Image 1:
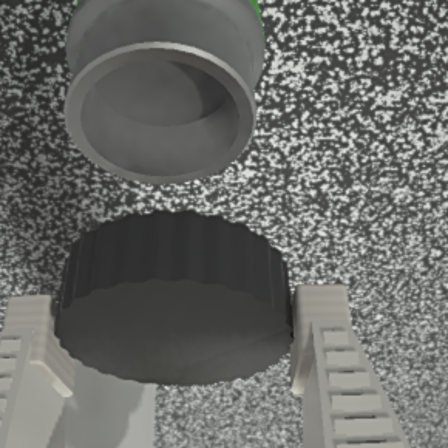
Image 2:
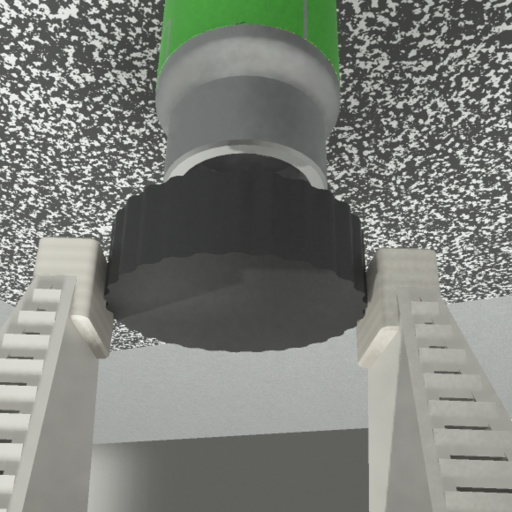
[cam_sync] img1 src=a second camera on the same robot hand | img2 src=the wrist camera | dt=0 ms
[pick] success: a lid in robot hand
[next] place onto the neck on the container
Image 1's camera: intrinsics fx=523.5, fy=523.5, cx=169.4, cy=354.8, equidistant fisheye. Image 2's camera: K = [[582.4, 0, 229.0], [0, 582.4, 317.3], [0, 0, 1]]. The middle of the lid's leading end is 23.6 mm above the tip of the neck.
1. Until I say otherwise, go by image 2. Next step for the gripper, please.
Shift the lid 1.2 mm right and 20.2 mm to the far side. Then push it straight on.
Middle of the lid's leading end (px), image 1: (176, 282)
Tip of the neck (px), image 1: (159, 123)
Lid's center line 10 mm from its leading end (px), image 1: (174, 327)
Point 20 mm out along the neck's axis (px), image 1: (153, 202)
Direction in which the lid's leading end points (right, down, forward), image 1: [0.04, -0.91, 0.41]
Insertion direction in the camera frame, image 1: [0.04, -0.92, 0.39]
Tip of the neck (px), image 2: (244, 196)
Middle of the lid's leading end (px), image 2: (237, 243)
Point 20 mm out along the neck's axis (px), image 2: (242, 275)
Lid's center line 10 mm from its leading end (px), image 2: (235, 294)
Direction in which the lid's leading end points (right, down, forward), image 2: [0.03, -0.93, 0.36]
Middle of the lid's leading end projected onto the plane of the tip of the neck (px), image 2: (240, 136)
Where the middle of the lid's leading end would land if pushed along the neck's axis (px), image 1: (179, 191)
